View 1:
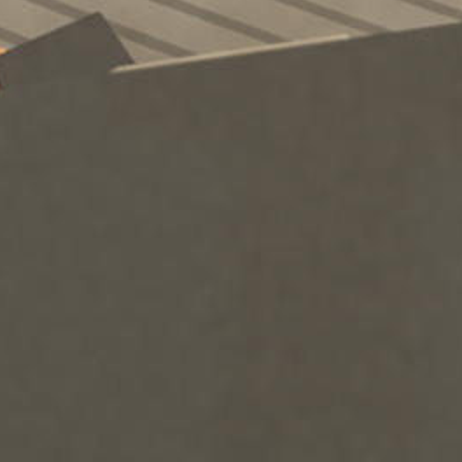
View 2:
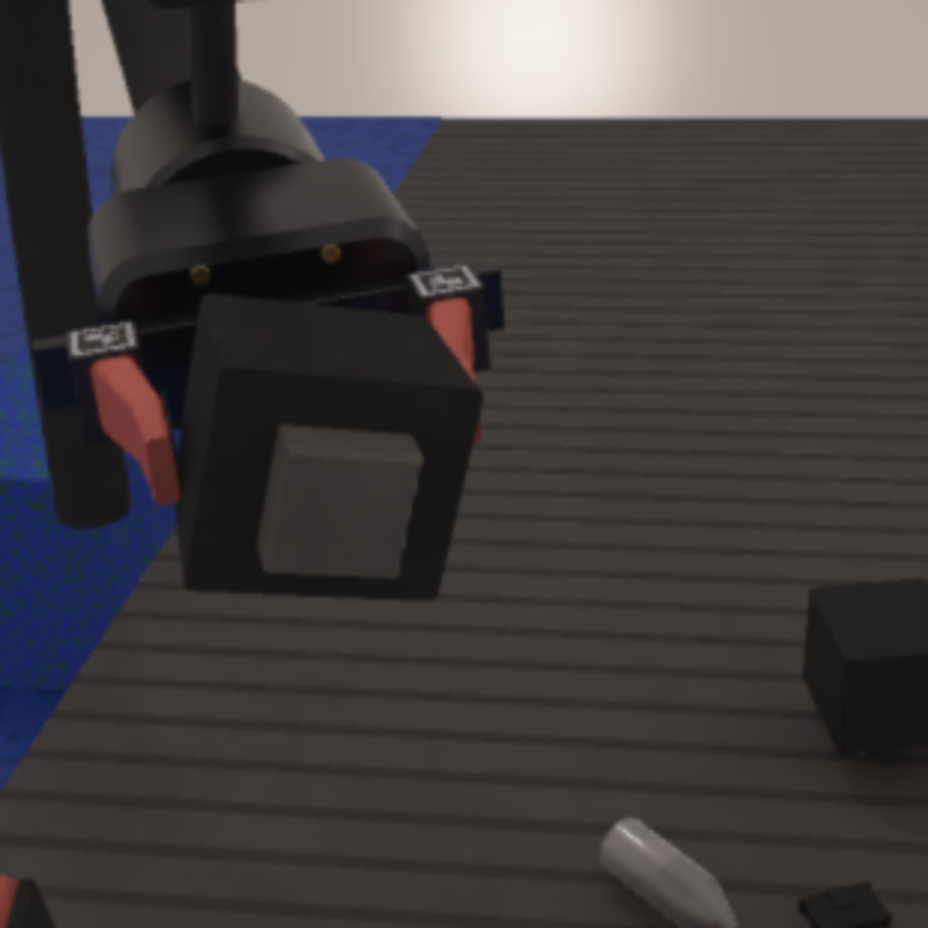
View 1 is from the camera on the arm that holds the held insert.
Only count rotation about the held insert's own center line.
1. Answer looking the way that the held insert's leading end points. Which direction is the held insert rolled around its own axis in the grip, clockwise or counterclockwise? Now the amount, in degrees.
Counterclockwise, 17°
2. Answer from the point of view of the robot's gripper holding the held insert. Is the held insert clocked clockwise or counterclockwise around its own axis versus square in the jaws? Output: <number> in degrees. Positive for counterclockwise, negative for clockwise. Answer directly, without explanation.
17
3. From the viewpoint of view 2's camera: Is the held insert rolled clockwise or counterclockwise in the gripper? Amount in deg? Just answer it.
Clockwise, 17°
